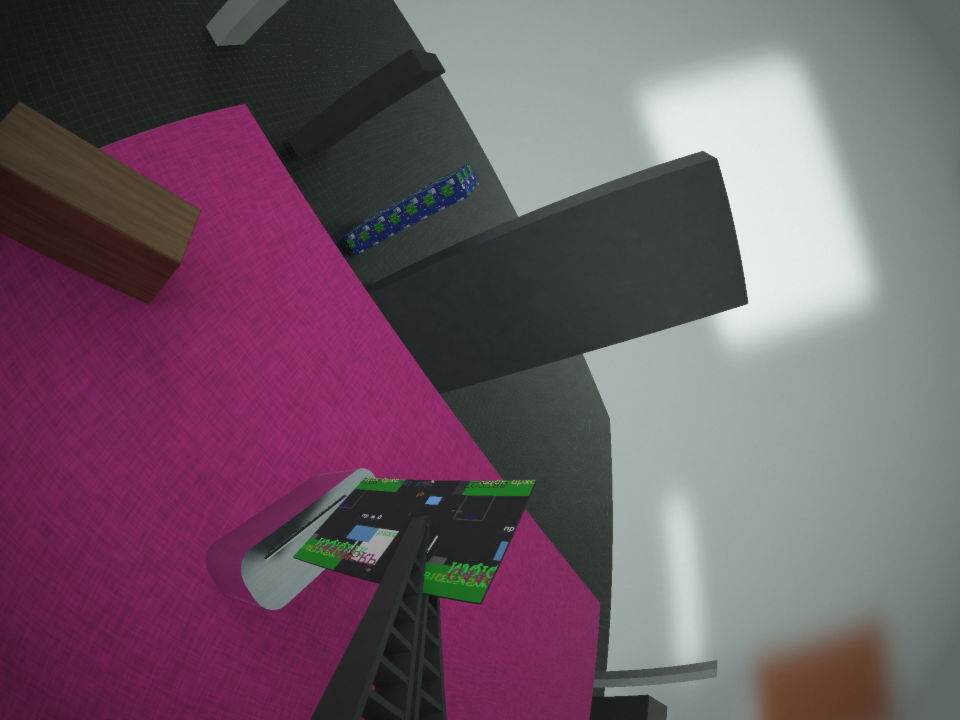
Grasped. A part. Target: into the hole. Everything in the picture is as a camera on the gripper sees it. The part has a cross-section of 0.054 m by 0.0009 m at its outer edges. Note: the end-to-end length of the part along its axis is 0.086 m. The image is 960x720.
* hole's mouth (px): [308, 524]
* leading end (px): [331, 515]
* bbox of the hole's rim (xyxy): [266, 495, 344, 558]
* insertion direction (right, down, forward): [-0.86, 0.27, 0.43]
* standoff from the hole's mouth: 7.3 mm
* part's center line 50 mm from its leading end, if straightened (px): [420, 510]
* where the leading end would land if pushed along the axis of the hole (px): [321, 515]
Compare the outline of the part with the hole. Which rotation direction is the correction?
Clockwise
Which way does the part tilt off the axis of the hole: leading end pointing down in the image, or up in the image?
up
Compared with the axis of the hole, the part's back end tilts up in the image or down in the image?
down
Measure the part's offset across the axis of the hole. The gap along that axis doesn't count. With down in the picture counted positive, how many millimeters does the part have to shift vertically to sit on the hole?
4.2 mm
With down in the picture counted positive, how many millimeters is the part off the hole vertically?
-4.2 mm
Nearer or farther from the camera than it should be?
farther
